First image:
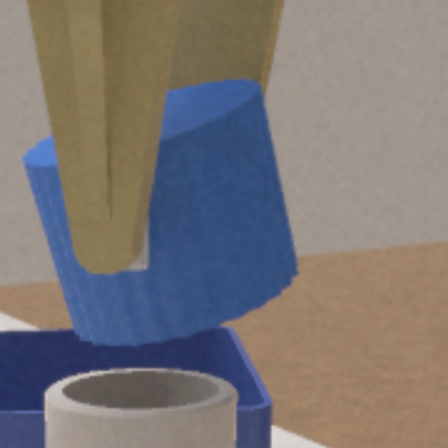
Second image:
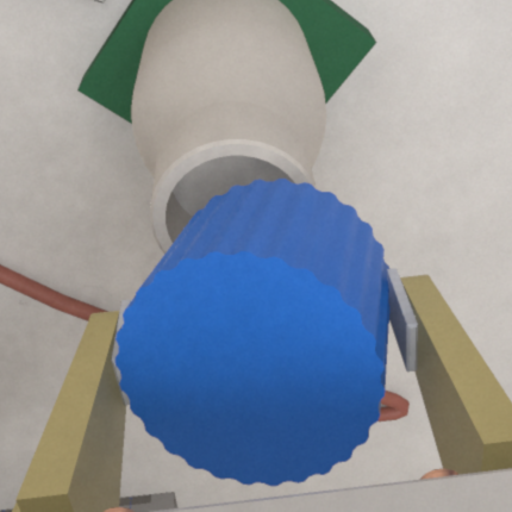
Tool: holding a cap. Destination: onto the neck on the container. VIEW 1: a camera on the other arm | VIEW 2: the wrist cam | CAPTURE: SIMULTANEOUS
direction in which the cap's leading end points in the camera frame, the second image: [0.18, -0.38, 0.91]
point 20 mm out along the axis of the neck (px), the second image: (239, 278)
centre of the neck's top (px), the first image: (140, 389)

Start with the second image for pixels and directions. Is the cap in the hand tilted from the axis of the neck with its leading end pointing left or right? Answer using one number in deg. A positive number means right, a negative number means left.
14

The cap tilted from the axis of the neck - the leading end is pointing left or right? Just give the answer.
right
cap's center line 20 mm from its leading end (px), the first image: (155, 185)
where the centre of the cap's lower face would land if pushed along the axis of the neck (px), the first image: (182, 382)
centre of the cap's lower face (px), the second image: (280, 281)
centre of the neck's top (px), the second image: (235, 218)

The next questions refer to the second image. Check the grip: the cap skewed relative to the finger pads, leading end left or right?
right
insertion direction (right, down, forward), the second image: [-0.07, -0.53, 0.85]
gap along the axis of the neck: 15 mm

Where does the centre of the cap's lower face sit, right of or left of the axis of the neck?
right

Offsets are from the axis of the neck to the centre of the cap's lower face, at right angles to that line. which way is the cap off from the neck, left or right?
right

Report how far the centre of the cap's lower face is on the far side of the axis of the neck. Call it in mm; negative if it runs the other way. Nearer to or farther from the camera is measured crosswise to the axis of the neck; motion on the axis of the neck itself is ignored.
5

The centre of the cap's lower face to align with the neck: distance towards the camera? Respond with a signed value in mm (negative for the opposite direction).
5

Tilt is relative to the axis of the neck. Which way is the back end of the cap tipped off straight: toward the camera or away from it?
The back end is tipped toward the camera.

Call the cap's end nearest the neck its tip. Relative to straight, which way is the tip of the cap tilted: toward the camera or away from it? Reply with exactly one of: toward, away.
away
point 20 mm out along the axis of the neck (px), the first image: (140, 274)
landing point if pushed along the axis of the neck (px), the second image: (274, 236)
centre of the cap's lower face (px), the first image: (183, 296)
